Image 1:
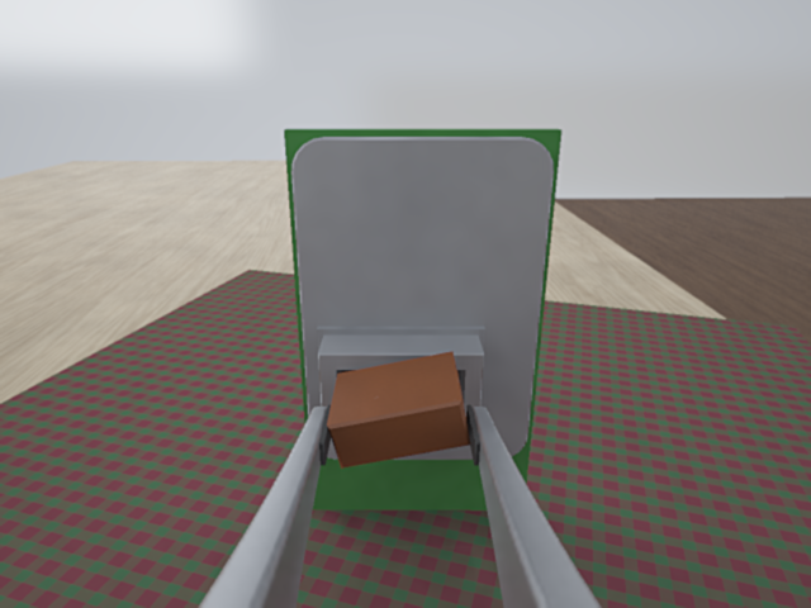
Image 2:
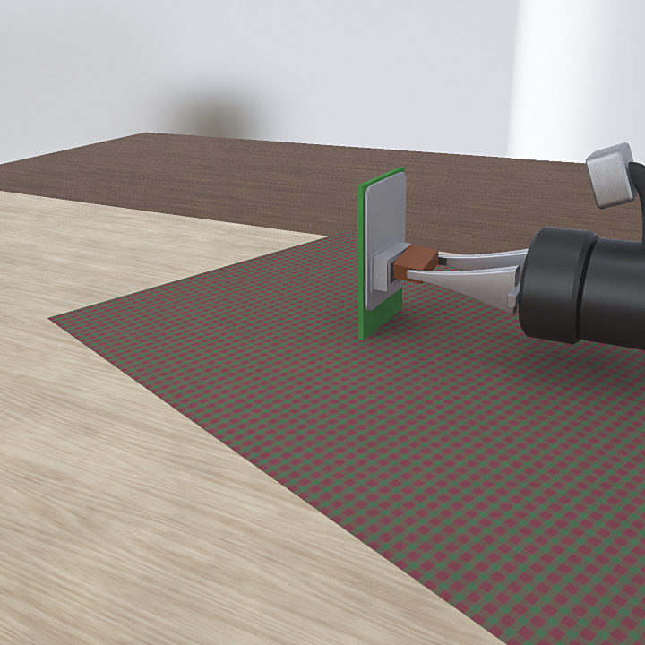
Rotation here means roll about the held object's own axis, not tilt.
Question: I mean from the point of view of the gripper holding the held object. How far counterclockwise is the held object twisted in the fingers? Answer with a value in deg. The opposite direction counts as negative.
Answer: 13
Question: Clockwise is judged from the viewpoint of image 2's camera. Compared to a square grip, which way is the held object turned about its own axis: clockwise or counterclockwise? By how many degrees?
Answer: 13° counterclockwise
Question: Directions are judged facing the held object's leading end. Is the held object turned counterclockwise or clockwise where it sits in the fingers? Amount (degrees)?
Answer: 13° clockwise
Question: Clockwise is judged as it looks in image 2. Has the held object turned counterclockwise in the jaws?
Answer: Yes
